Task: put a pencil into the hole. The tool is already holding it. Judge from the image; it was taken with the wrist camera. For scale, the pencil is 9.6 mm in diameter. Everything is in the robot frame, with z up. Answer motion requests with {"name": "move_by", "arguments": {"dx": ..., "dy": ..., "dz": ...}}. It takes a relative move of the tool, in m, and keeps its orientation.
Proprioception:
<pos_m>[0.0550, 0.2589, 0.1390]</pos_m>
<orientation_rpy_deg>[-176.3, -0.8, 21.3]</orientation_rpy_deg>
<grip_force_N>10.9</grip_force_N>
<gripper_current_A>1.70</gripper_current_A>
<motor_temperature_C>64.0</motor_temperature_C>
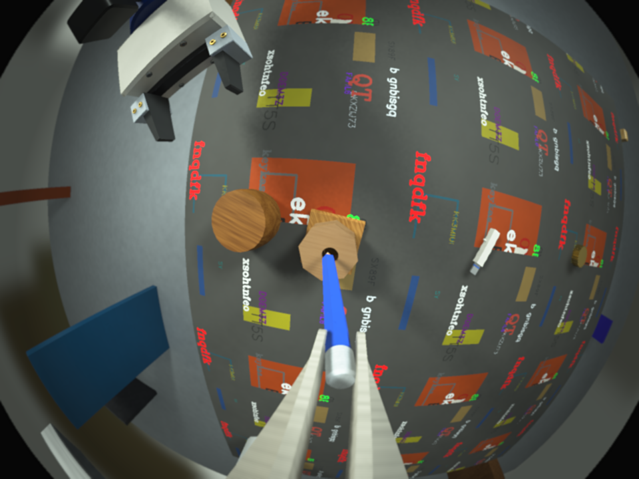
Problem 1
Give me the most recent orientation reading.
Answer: [-176.3, -0.8, 21.3]
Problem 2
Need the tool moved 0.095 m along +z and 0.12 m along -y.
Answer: {"name": "move_by", "arguments": {"dx": 0.0000, "dy": -0.1200, "dz": 0.0950}}
